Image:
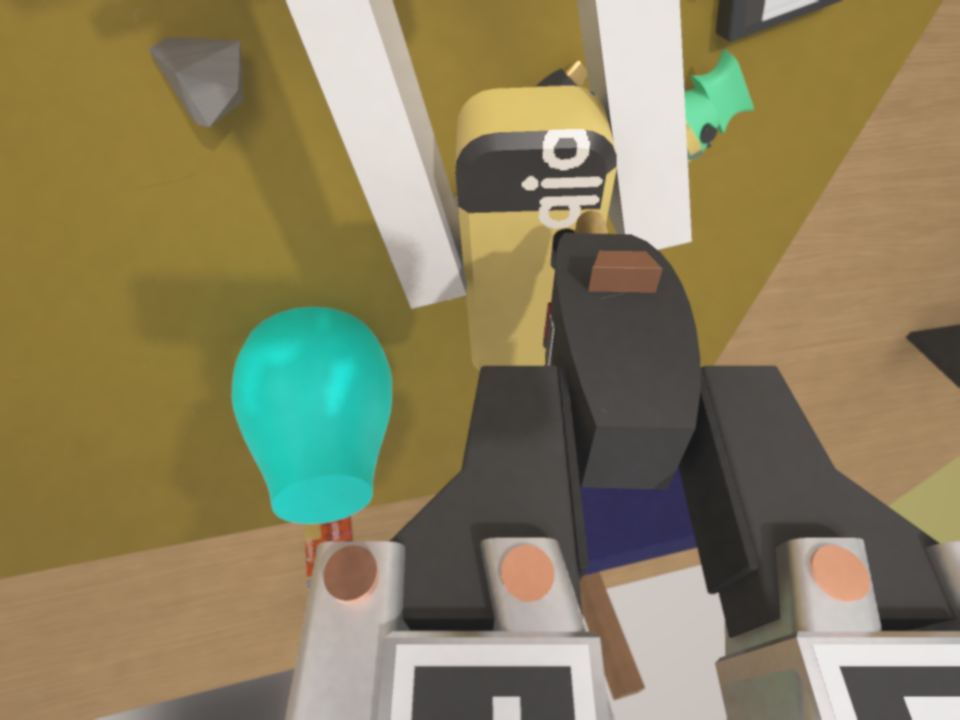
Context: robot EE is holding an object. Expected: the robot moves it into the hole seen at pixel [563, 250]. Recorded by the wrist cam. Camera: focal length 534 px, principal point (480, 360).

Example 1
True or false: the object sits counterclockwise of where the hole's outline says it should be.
False.
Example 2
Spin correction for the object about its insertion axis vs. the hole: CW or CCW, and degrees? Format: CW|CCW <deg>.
CCW 2
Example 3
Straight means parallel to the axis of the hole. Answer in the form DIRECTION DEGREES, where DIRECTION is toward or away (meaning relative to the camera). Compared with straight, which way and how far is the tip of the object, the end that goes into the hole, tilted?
away 10
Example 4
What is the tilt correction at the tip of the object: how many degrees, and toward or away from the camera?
10° toward the camera
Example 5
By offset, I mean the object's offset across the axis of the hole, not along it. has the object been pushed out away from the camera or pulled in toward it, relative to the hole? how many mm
pulled in toward the camera, 13.0 mm
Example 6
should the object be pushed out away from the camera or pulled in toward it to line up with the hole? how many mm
pushed out away from the camera, 13.0 mm
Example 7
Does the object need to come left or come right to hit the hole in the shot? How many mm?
Left, 4.4 mm
